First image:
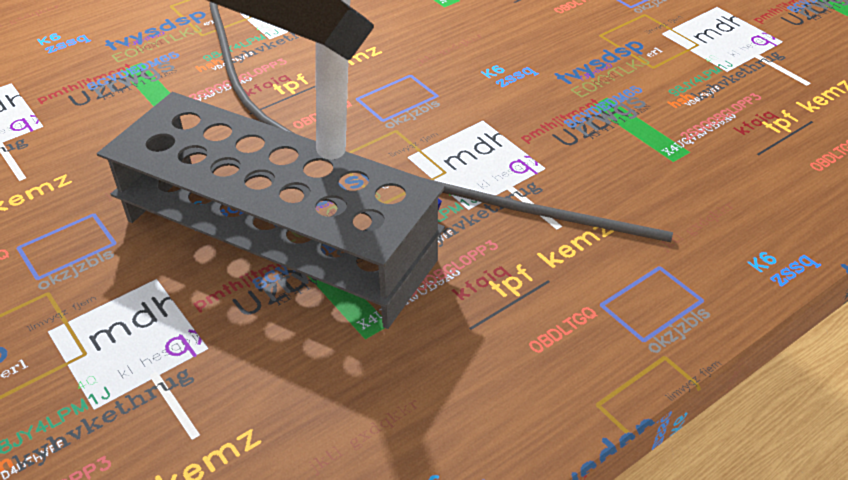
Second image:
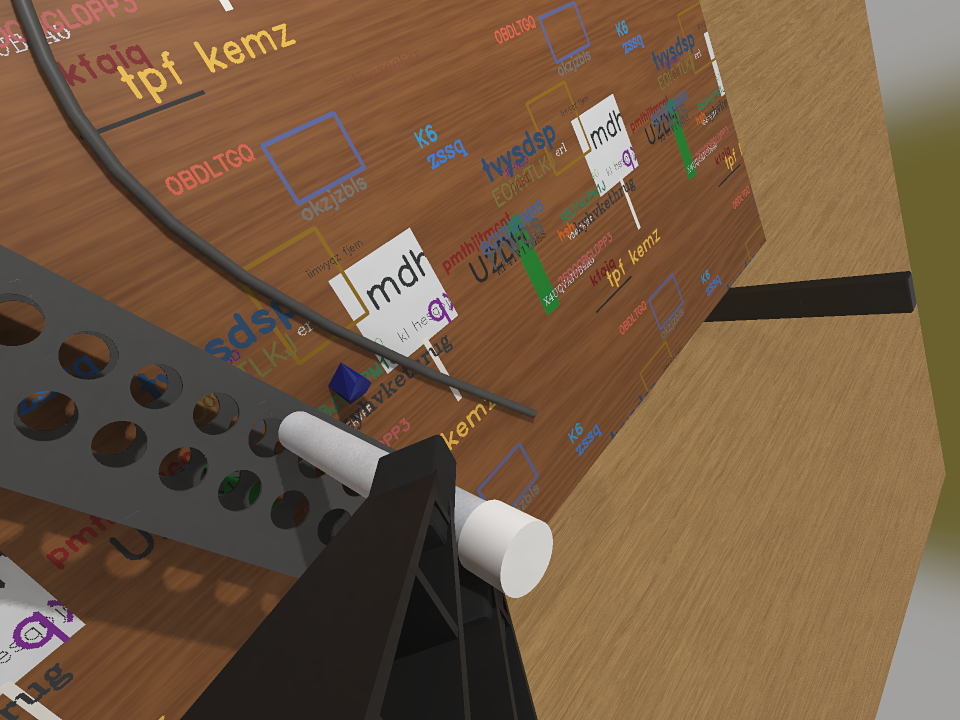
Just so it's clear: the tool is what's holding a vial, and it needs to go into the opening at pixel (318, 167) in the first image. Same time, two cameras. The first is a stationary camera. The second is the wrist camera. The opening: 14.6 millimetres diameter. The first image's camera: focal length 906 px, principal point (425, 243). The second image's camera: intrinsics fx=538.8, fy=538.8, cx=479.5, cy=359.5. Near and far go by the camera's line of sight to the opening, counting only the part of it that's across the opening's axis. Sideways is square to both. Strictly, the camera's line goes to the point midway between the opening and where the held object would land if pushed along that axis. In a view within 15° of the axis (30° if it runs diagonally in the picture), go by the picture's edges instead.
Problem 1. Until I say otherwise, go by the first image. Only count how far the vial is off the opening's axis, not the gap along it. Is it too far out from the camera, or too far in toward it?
Too far out from the camera, 2.4 mm.
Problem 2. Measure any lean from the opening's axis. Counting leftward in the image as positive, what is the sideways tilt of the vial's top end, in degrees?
-4°
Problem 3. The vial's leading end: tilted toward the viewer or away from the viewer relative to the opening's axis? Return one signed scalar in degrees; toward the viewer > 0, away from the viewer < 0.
-9
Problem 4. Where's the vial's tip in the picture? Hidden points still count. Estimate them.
(330, 149)
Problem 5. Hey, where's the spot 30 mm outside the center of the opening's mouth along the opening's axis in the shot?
(312, 117)
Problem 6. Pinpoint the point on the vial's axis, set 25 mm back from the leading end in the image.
(331, 113)
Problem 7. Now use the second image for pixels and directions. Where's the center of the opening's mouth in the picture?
(269, 438)
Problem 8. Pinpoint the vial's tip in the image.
(296, 429)
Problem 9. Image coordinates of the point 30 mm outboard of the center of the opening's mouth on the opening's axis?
(300, 449)
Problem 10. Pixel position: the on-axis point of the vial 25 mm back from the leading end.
(331, 449)
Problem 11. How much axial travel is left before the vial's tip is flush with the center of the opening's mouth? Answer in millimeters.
8.2 mm
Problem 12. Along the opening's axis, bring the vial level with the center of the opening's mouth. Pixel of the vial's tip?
(288, 427)
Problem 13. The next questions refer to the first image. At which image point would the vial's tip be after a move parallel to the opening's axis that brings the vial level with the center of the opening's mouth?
(332, 162)
